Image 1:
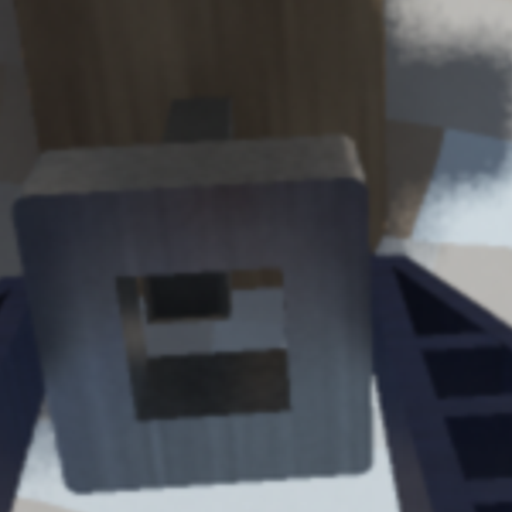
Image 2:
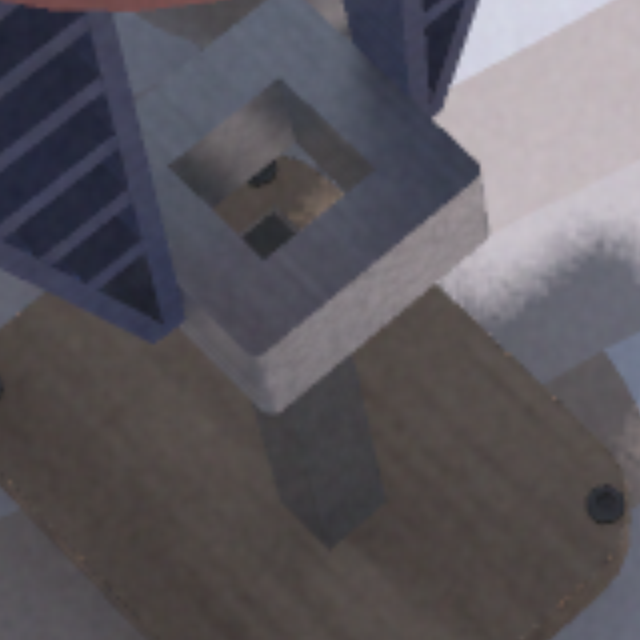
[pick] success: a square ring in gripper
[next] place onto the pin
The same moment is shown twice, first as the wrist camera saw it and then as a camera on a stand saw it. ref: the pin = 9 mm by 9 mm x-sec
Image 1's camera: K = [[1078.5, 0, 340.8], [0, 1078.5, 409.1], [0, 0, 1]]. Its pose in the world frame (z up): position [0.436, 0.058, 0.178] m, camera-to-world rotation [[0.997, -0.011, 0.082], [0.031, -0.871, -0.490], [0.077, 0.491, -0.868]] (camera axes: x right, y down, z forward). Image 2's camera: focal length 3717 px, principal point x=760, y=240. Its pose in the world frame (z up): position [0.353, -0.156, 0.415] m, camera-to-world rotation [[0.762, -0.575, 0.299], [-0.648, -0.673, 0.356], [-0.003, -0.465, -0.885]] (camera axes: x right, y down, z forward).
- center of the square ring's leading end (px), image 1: x=210, y=288
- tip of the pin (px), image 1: x=184, y=287
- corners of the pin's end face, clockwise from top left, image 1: x=146, y=257, x=215, y=253, x=221, y=315, x=154, y=320
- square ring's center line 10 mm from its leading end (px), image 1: x=207, y=329
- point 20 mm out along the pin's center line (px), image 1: x=173, y=375
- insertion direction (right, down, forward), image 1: [-0.08, -0.49, 0.87]
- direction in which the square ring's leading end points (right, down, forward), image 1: [-0.08, -0.49, 0.87]
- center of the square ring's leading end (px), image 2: x=287, y=231
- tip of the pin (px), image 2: x=269, y=254
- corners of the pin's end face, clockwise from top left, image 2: x=221, y=253, x=273, y=211, x=317, y=255, x=265, y=297
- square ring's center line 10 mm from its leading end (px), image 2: x=276, y=185
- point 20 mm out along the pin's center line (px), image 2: x=245, y=161
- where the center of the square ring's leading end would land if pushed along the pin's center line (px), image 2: x=288, y=236
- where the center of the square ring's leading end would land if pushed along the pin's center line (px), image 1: x=211, y=283

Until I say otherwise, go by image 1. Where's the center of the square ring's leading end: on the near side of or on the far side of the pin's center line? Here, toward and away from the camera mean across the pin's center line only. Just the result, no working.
near side

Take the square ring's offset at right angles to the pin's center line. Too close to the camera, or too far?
Too close.
